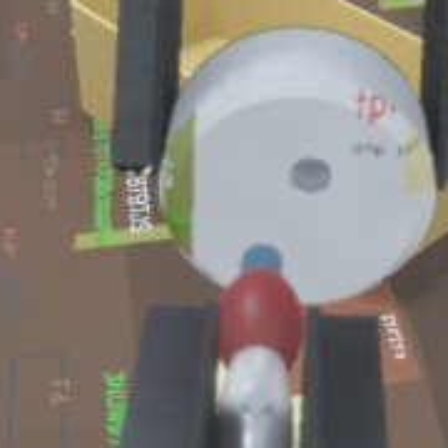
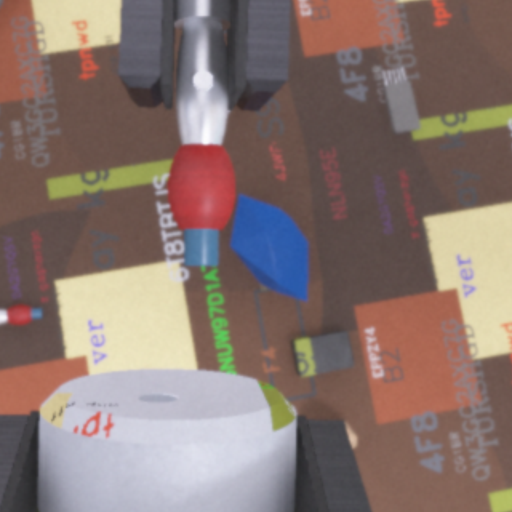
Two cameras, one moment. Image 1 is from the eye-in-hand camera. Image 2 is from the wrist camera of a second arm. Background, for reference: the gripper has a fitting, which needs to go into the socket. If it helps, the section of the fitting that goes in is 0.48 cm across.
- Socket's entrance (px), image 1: [310, 177]
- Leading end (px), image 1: [261, 259]
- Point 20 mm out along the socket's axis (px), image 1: [310, 274]
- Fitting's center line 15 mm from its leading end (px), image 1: [257, 355]
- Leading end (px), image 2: [201, 265]
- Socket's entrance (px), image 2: [157, 397]
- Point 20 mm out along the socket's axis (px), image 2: [161, 251]
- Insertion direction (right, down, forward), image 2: [-0.02, 1.00, -0.04]
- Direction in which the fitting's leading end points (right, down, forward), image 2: [-0.01, 1.00, -0.08]
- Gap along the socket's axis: 18.3 mm
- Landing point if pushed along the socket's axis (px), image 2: [198, 399]
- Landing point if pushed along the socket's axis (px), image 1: [267, 171]
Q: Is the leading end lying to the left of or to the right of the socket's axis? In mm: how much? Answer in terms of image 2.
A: 5.6 mm right
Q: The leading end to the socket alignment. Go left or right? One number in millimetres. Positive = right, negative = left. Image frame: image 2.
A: -5.6
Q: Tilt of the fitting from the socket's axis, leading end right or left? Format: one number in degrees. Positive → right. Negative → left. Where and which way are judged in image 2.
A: 1
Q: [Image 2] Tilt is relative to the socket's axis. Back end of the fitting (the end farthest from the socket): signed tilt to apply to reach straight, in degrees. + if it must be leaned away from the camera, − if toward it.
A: -3°
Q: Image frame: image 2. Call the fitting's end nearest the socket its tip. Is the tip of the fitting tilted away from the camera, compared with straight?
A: No
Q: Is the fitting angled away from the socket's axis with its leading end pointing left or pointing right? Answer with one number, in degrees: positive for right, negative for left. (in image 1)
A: -1
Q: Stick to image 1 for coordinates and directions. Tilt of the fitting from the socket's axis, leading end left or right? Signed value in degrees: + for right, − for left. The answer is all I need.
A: -1
